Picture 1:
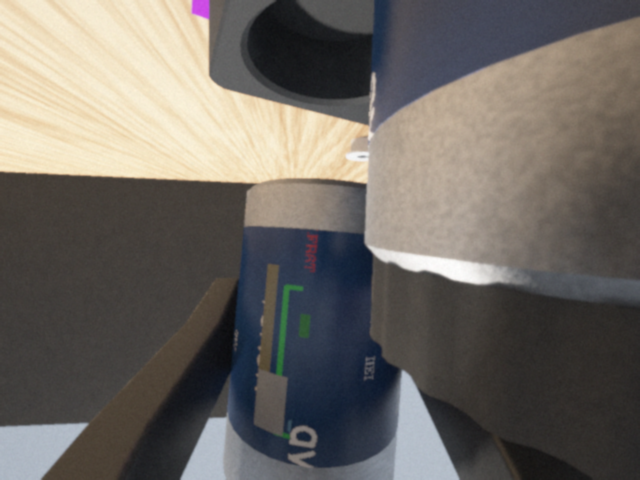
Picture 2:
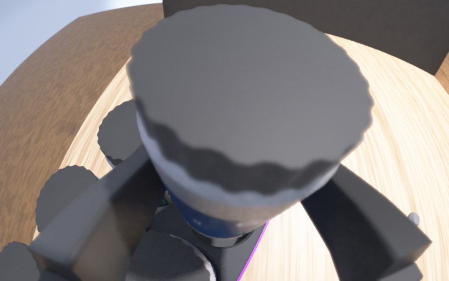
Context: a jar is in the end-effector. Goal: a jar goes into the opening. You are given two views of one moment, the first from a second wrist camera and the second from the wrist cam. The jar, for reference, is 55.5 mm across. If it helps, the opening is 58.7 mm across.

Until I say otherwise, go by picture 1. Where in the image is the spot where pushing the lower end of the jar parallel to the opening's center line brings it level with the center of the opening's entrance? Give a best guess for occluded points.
(335,61)

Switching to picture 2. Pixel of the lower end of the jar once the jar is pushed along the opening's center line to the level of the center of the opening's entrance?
(221,214)

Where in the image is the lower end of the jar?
(222,195)

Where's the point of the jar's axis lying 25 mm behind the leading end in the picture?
(226,181)

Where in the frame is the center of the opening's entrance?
(221,211)

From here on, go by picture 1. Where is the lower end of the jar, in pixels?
(330,197)

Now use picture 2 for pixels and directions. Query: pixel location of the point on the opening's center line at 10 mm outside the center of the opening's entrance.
(221,208)

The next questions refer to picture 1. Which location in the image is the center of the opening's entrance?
(334,66)

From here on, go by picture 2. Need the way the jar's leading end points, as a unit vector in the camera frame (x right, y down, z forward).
[-0.08, 0.53, 0.84]

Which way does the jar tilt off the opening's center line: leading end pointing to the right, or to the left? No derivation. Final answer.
left

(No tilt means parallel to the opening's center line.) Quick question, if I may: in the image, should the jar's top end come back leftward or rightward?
It should come back 3° leftward.

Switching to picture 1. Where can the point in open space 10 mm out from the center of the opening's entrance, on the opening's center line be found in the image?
(333,96)

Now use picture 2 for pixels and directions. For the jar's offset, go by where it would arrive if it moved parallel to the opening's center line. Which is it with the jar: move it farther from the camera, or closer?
Move it farther from the camera, 2.5 mm.

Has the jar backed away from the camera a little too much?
No

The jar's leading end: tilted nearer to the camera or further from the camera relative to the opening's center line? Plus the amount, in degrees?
4 degrees further

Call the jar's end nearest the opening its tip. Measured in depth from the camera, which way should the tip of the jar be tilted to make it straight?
Toward the camera

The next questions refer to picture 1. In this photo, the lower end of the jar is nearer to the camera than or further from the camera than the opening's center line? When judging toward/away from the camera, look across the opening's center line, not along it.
nearer

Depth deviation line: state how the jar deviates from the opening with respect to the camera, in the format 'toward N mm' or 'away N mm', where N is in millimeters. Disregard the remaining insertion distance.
toward 2.5 mm

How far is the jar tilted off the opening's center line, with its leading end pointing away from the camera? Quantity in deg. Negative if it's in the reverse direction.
4

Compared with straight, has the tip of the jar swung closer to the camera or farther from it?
farther
